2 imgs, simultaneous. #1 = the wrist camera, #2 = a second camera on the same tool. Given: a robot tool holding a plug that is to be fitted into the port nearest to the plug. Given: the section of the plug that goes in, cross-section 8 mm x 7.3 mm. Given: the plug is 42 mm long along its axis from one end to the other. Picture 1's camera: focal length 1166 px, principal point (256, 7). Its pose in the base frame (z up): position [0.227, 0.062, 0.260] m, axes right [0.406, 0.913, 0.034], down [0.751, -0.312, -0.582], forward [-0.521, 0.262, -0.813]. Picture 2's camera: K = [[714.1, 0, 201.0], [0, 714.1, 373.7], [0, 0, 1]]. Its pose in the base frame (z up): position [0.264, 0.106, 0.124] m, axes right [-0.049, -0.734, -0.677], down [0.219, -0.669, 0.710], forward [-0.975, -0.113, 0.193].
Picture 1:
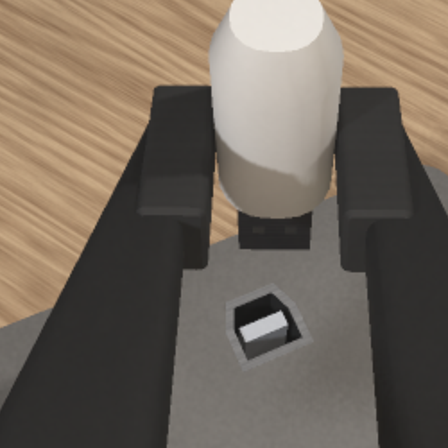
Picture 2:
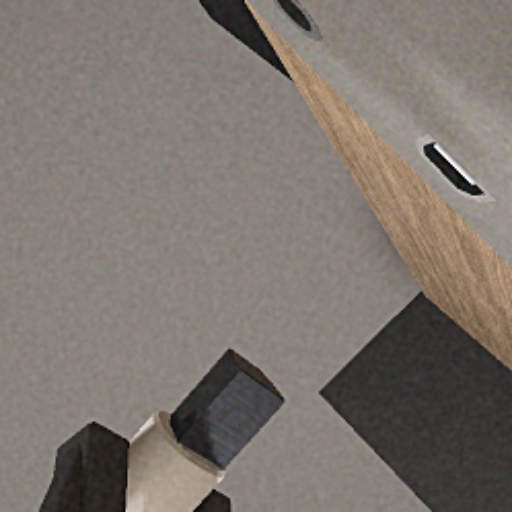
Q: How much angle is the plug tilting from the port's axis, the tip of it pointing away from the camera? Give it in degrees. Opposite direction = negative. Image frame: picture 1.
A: 1

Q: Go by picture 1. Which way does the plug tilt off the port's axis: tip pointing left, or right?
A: right

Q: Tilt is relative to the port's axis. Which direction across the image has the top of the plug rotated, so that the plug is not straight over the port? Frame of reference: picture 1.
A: Left

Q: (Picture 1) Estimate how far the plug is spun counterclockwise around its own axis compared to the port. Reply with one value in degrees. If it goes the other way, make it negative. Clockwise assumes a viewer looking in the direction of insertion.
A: -25
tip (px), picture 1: (274, 220)
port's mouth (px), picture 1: (263, 324)
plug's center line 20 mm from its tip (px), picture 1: (275, 138)
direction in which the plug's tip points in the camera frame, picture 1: [0.01, 0.57, 0.82]
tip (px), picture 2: (254, 371)
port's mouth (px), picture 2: (450, 170)
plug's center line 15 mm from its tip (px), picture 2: (177, 457)
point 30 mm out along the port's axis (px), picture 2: (269, 355)
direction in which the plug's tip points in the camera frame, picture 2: [0.64, -0.74, -0.20]
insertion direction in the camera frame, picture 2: [0.68, -0.71, -0.19]
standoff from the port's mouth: 32.7 mm
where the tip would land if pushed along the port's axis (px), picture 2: (450, 170)
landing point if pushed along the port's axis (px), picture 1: (263, 323)
